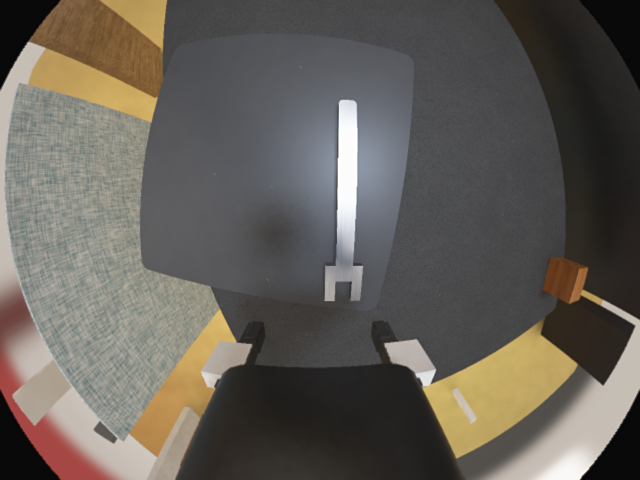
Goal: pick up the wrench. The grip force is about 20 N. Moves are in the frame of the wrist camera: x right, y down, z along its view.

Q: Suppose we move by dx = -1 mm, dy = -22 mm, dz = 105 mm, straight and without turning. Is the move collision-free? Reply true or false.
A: false

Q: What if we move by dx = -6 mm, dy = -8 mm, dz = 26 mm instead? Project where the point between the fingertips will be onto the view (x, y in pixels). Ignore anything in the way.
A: (309, 307)

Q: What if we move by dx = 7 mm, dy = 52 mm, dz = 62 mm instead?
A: (325, 353)

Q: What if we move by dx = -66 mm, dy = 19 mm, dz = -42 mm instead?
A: (197, 379)

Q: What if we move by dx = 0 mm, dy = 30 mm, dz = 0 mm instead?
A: (318, 368)

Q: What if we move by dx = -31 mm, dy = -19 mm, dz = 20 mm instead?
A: (274, 294)

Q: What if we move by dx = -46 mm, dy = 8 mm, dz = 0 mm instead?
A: (249, 338)
